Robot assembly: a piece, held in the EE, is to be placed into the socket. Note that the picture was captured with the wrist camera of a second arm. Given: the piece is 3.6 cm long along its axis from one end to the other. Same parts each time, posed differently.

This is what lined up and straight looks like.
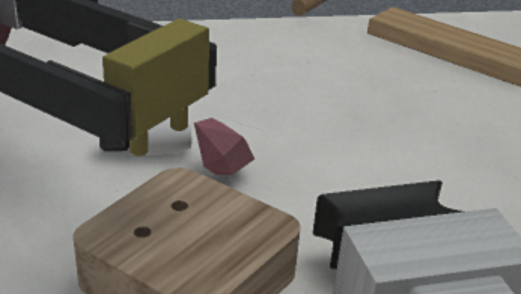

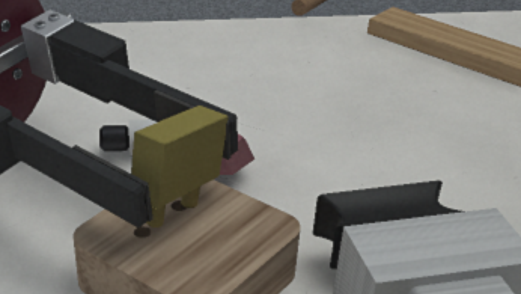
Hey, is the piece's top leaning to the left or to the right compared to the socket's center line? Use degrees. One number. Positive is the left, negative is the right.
-7
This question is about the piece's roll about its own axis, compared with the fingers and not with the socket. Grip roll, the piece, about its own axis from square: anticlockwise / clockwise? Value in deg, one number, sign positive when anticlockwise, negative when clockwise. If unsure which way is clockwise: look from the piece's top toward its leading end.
5
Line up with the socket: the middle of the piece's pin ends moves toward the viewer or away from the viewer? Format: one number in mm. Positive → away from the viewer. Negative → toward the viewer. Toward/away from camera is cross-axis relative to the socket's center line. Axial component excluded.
1.9
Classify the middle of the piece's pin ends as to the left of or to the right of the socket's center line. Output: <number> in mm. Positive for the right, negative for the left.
4.1
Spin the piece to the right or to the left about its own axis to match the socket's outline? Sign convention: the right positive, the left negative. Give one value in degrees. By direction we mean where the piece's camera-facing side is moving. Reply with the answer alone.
-2
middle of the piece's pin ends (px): (172, 214)

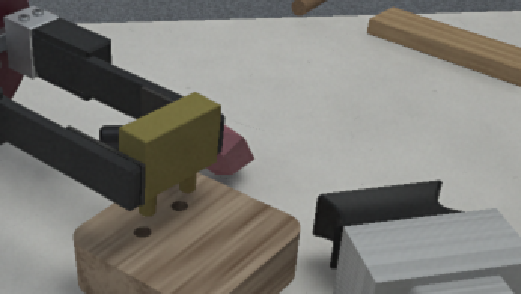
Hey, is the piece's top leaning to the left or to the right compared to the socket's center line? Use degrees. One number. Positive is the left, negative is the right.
-3
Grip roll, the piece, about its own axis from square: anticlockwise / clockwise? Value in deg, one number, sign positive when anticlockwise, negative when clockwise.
-4
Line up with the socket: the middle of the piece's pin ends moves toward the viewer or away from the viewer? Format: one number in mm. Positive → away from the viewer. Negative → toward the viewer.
-2.9
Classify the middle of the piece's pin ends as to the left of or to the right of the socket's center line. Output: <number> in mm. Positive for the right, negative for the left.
2.5
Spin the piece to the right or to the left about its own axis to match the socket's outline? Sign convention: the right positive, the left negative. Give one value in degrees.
4
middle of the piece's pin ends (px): (167, 200)

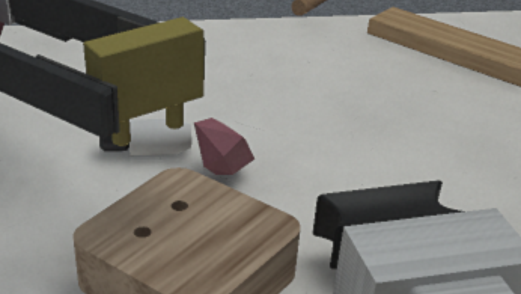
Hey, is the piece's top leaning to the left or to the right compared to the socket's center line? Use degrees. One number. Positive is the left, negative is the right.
1
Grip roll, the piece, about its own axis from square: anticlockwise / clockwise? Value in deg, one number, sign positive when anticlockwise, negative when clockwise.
-20
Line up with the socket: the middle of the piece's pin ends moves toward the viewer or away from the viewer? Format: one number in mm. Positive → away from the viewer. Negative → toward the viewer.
-3.9
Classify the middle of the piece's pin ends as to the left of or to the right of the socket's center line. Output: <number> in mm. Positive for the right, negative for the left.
-3.7
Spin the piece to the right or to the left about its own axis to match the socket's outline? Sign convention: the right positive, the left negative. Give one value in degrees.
20
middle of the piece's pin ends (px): (148, 133)

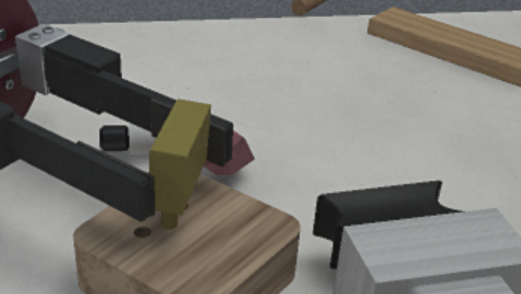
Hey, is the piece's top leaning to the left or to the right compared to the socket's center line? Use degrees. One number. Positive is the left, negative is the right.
-4
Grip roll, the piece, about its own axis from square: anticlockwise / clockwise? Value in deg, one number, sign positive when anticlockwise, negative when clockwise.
25
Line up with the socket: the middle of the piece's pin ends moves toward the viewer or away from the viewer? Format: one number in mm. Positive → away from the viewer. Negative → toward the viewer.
-5.5
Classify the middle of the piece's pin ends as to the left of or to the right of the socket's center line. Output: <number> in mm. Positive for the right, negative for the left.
5.7
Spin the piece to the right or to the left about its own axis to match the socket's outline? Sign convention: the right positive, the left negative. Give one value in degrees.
-25
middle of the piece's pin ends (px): (176, 208)

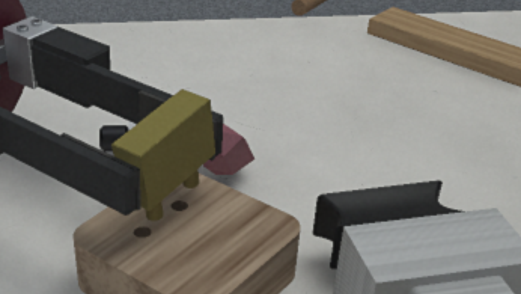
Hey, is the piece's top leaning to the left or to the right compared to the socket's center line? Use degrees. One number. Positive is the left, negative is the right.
6
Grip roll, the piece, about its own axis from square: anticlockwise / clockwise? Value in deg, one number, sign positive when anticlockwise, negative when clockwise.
0
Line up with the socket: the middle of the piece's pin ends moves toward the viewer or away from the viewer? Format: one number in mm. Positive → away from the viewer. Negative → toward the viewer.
-3.3
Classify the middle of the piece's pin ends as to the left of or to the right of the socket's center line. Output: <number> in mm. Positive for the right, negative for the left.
4.7
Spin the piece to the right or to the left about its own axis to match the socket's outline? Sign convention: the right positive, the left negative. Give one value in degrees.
0
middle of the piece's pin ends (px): (173, 199)

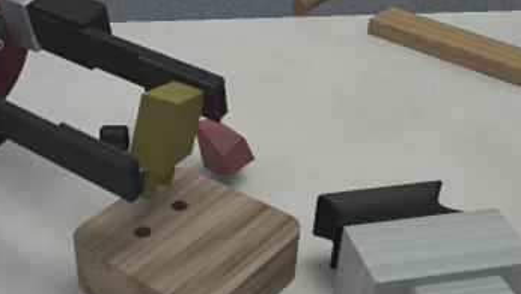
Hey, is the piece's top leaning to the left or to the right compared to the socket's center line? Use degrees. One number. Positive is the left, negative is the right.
-13
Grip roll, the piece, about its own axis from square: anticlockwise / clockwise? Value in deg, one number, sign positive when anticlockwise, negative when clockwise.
23
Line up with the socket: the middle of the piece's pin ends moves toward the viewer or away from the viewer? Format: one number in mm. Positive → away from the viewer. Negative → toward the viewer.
2.3
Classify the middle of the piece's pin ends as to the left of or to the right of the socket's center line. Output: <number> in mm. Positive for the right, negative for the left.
-2.2
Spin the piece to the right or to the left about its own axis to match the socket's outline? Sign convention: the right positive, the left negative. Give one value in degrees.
-22
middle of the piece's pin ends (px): (154, 190)

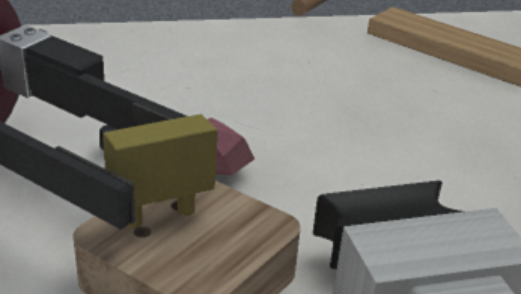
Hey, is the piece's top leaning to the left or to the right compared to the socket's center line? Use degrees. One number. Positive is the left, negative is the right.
-1
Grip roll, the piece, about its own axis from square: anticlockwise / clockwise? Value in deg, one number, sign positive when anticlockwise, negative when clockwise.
-26
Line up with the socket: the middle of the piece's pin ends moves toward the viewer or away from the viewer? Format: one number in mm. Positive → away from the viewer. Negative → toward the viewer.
2.6
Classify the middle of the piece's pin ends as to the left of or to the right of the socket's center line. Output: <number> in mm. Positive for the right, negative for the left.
-0.4
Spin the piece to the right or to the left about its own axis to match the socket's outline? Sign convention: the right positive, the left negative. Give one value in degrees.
26
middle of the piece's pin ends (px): (160, 218)
